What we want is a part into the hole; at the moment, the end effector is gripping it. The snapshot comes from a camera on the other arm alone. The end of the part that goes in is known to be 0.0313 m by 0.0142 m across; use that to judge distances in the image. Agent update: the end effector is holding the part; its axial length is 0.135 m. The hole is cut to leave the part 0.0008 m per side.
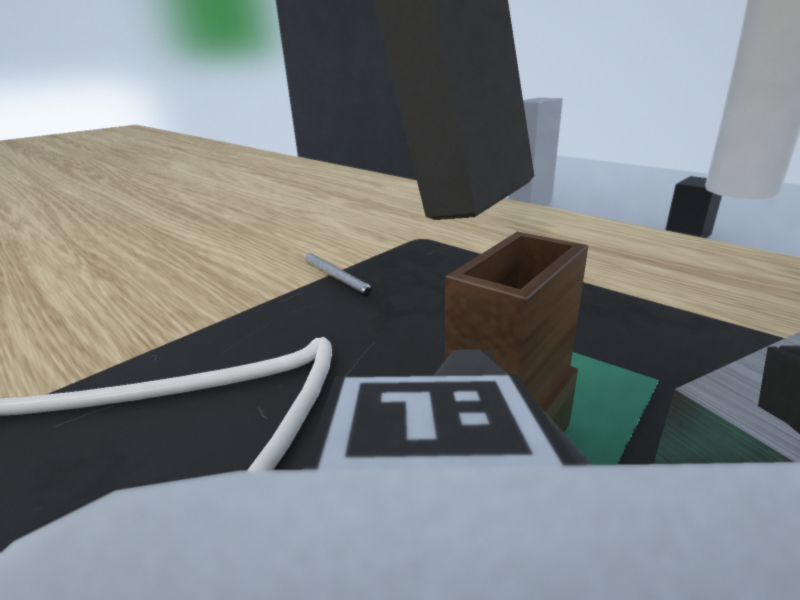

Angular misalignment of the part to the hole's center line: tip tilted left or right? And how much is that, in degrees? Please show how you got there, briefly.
Tip at (483, 200)
30 mm back along its center line: (459, 74)
If it were straight, that would be at (488, 69)
The difference has a component of 29.8 px left
At about 4.41 px/mm, that's 29.8 / 4.41 = 6.8 mm
Its tail end leans asin(6.8 / 30) = 13° that way, so its tip points right
So: 13 degrees right
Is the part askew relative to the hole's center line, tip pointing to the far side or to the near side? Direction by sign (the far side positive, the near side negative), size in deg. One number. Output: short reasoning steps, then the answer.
If it were straight, the part would be seen about 74° from end-on
It's seen about 78° from end-on
Its tail end leans 78 - 74 = 4° to the far side, so its tip points to the near side
So: -4
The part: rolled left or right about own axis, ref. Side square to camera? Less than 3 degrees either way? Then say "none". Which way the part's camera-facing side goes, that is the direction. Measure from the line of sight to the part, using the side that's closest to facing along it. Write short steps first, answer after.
Across its tip, its midline runs from (465, 202) to (503, 198)
Square to the camera, that would run from (461, 205) to (506, 195)
So it's rolled about 32° left
So: left
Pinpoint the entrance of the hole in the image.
(520, 259)
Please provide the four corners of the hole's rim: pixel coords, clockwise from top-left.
(462, 274), (521, 235), (573, 246), (520, 289)
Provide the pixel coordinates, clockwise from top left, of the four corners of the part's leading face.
(434, 220), (490, 187), (528, 183), (474, 217)
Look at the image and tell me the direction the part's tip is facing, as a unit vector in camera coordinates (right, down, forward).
[0.25, 0.90, 0.37]
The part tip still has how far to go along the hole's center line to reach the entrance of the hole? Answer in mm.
15.7 mm
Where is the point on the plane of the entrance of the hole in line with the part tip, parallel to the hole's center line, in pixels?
(481, 257)
